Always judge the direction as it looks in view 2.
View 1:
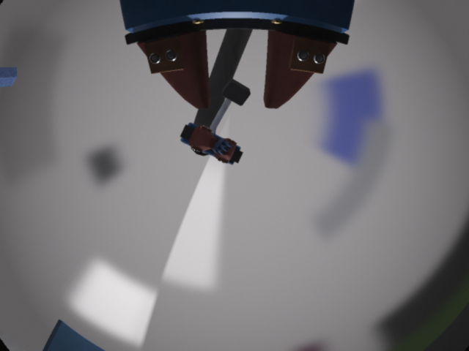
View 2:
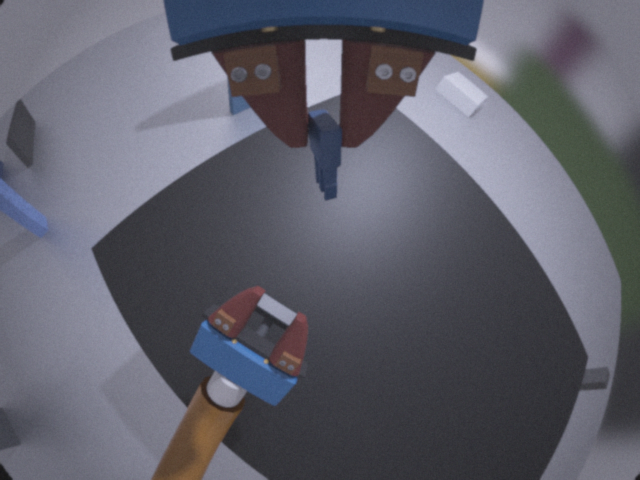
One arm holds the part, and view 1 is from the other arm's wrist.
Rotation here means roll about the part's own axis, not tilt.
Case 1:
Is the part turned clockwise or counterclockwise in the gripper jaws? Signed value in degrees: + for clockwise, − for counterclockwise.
-19
